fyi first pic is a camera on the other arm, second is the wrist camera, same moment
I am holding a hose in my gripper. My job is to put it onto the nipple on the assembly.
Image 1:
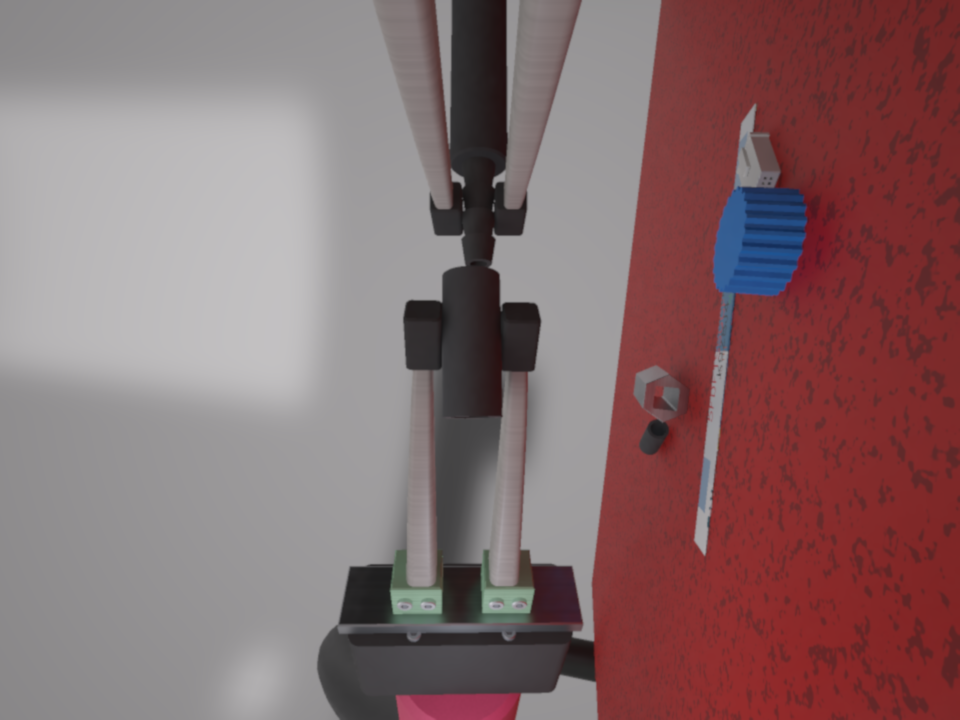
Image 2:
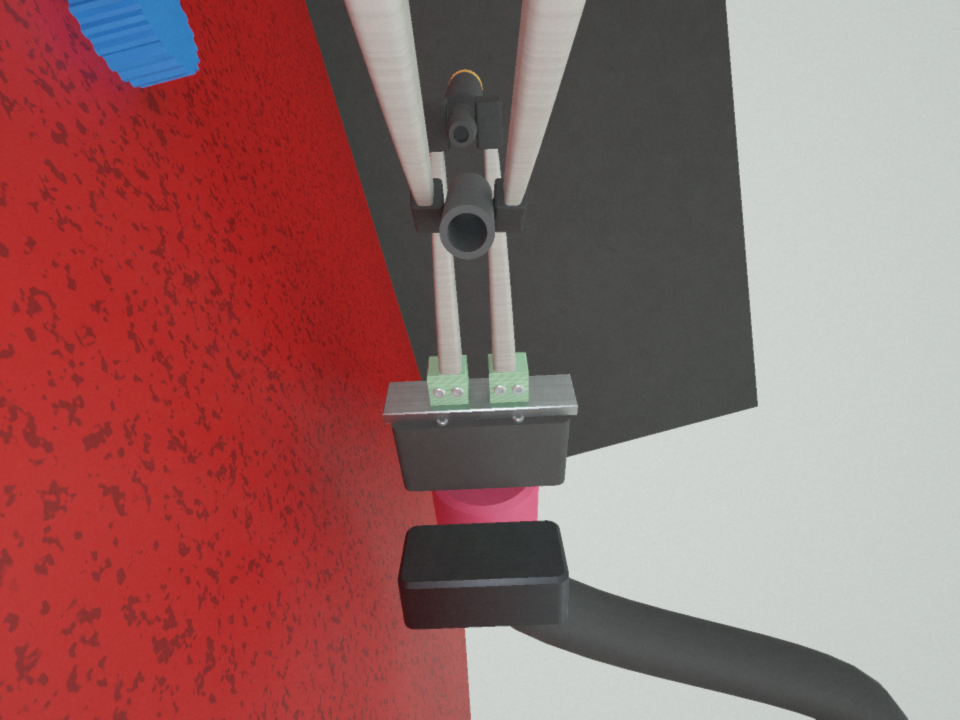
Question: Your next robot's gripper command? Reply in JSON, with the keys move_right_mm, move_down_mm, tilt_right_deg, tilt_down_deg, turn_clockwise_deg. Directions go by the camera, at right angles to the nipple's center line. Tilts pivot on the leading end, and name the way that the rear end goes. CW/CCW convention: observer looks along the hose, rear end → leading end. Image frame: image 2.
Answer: {"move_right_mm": -2.4, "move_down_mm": -15.6, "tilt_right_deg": 1, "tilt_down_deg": 1, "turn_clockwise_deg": 0}
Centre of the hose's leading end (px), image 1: (471, 274)
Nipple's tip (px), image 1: (478, 263)
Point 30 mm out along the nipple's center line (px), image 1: (478, 374)
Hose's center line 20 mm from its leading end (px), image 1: (471, 358)
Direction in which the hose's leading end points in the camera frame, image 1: [-0.01, -0.99, 0.15]
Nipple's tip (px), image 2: (461, 134)
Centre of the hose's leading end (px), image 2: (469, 195)
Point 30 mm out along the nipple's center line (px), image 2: (459, 157)
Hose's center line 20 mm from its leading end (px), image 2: (468, 216)
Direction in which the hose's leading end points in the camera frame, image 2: [0.00, -0.55, 0.84]
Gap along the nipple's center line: 9 mm
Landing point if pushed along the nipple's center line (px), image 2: (469, 187)
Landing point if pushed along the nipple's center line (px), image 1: (471, 240)
